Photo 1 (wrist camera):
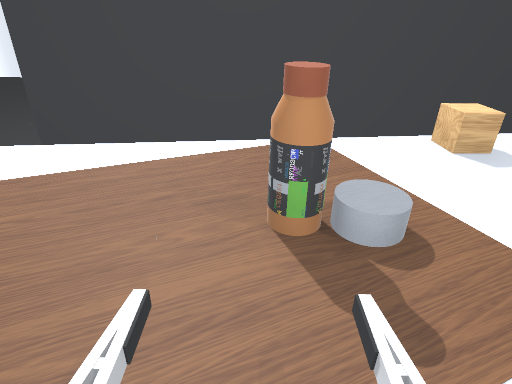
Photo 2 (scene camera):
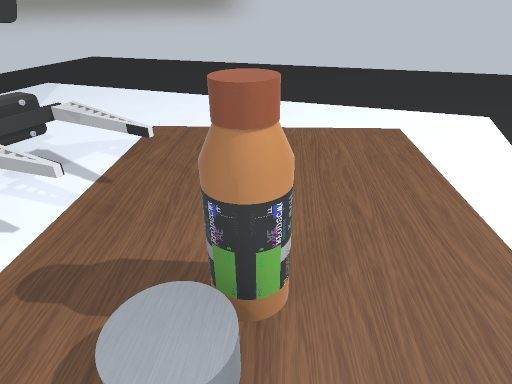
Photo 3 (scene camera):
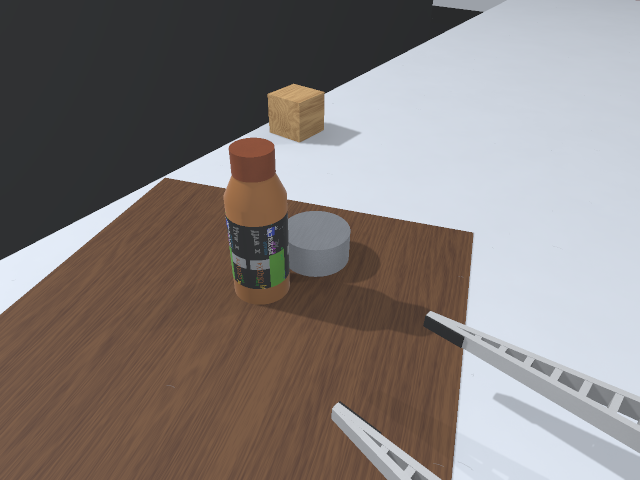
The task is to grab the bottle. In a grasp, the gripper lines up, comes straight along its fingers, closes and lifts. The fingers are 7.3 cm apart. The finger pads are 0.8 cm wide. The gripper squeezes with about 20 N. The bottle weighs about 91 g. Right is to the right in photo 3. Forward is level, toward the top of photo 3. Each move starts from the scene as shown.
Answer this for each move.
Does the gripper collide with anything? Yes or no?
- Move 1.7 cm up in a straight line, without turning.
No
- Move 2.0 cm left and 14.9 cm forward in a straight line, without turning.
No
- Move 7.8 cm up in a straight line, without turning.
No
